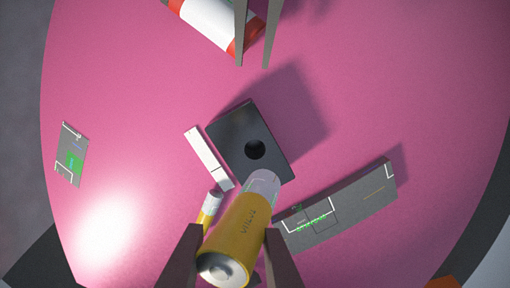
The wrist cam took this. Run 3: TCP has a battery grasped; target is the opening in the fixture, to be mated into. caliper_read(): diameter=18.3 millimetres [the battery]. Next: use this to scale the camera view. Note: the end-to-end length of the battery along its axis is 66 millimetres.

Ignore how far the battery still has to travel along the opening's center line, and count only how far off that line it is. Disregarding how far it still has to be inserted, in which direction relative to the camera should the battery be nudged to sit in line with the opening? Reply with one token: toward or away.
away
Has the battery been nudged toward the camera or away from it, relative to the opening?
Toward it
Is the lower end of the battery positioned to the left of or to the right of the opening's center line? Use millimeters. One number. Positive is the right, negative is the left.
2.2
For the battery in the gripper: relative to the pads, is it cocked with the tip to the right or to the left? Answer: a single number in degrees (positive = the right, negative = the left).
17
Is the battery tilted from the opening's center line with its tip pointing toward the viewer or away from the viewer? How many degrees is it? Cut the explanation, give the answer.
5° away
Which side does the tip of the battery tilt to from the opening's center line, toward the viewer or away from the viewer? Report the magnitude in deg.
5° away
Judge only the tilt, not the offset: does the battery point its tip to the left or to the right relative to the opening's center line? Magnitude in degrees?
16° right
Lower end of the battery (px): (264, 184)
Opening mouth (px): (254, 149)
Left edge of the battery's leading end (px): (248, 185)
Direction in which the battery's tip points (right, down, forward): [0.24, -0.26, 0.94]
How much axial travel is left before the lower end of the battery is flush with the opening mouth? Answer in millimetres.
Can't tell exactly at this size: probably 89 to 111 mm. A closer look would settle it.
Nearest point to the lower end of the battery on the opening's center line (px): (263, 201)
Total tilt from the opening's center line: 17°
